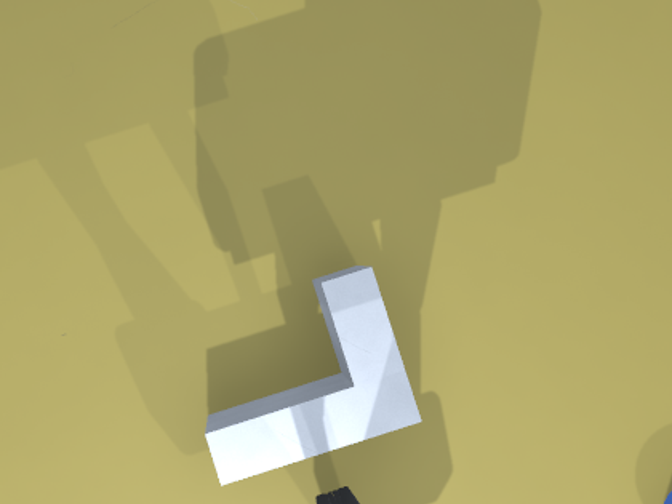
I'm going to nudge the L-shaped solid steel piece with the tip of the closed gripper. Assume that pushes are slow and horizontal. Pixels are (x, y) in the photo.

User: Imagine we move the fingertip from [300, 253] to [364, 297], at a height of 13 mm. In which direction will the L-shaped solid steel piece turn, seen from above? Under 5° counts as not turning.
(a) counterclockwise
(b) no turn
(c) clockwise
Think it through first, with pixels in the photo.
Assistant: In the photo, it goes mostly right.
The center of mass is at [325, 385].
The push's line passes above the center of mass.
Pushing right, above the center of mass, turns it clockwise.
Answer: c
